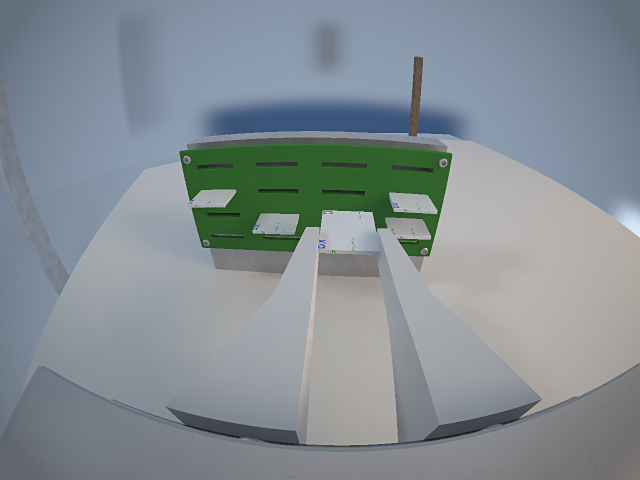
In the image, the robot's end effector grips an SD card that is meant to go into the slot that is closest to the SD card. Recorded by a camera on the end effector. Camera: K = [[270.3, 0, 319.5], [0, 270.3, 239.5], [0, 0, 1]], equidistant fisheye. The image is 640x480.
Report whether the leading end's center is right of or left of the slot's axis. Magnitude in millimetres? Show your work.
Leading end at [347, 212], slot at [343, 192]
Gap along the axis ≈ 26.7 mm
Pushed straight in, it lands at [346, 190]
Its miss has a component of 3.4 px right
Scale that way ≈ 1.74 px/mm
Offset = 3.4 / 1.74 = 2.0 mm
Answer: right, 2.0 mm

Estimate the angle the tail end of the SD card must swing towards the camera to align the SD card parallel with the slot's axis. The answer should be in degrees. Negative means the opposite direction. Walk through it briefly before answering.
Leading end at [347, 212]
30 mm back along its center line: [348, 249]
If it were straight, that would be at [348, 249]
The difference has a component of 0.1 px away from the camera
At about 2.06 px/mm, that's 0.1 / 2.06 = 0.0 mm
Its tail end leans asin(0.0 / 30) = 0° that way
Answer: 0

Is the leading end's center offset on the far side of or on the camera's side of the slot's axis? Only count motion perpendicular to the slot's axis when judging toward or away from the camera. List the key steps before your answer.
Leading end at [347, 212], slot at [343, 192]
Gap along the axis ≈ 26.7 mm
Pushed straight in, it lands at [346, 190]
Its miss has a component of 1.7 px towards the camera
Scale that way ≈ 1.59 px/mm
Offset = 1.7 / 1.59 = 1.1 mm
Answer: camera's side
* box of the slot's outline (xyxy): [321, 189, 364, 195]
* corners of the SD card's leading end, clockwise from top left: [322, 210], [372, 211], [371, 215], [322, 213]
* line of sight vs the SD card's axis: 28 deg
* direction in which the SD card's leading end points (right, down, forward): [0.07, -0.56, 0.83]
